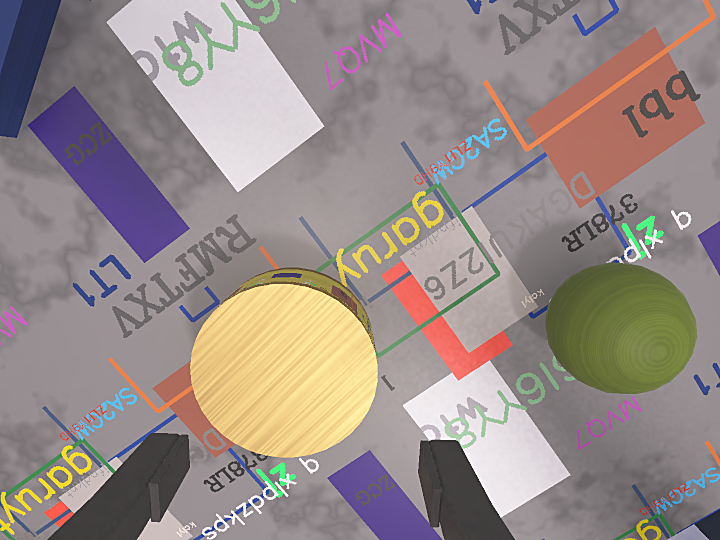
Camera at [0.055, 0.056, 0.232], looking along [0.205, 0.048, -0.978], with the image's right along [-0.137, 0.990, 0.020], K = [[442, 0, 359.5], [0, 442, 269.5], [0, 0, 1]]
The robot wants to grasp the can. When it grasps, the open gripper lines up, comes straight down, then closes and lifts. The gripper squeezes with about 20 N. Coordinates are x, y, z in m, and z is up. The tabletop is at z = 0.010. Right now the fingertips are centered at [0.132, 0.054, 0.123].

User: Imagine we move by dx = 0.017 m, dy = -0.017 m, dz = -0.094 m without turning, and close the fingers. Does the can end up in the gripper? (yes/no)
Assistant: no
